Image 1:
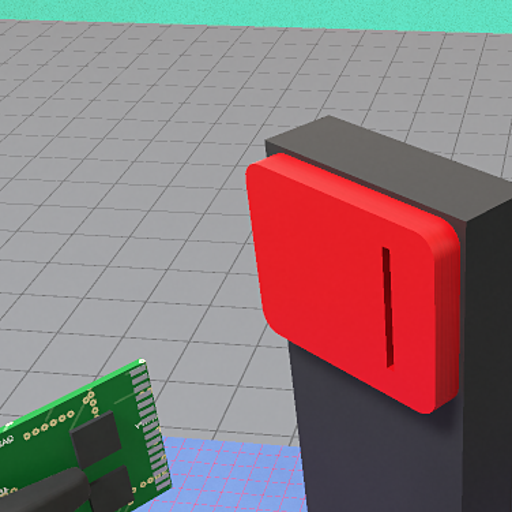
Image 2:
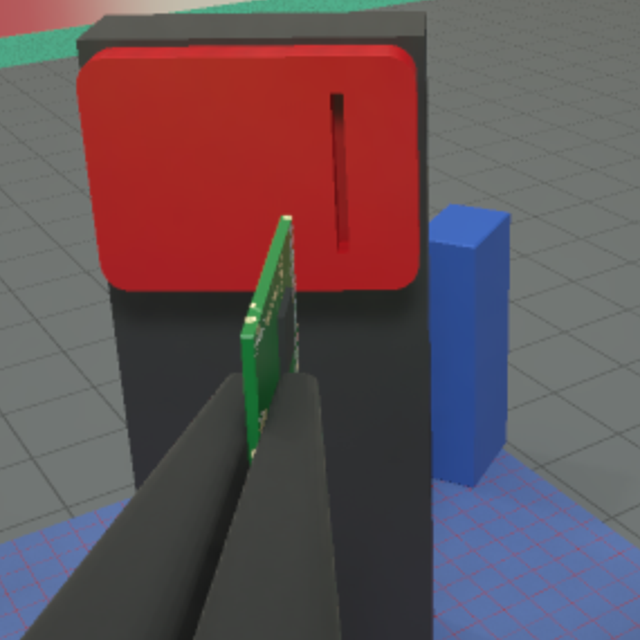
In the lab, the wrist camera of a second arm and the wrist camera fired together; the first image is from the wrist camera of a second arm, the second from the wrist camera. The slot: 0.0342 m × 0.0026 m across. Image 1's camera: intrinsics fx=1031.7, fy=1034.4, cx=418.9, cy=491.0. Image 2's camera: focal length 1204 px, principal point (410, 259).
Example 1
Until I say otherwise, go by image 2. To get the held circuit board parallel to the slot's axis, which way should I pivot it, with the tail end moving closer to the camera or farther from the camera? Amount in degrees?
0°
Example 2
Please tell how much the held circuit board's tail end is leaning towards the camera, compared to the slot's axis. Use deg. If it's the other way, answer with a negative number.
0
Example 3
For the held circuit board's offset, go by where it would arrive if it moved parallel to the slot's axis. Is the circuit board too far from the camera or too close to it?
Too close to the camera, by 1.1 mm.
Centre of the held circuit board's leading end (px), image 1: (158, 425)
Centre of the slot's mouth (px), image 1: (388, 311)
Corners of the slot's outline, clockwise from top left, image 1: (381, 246), (389, 249), (394, 371), (387, 368)
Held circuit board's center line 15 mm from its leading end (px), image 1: (96, 458)
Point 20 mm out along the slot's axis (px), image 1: (328, 344)
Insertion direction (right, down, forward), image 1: [0.69, -0.48, 0.54]
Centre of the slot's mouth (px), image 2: (340, 175)
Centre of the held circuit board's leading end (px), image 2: (291, 318)
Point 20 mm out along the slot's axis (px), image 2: (331, 212)
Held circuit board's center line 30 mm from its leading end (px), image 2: (263, 424)
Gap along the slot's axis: 66.7 mm
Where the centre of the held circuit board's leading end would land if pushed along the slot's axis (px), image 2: (331, 167)
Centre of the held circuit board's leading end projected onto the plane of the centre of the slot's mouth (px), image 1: (383, 303)
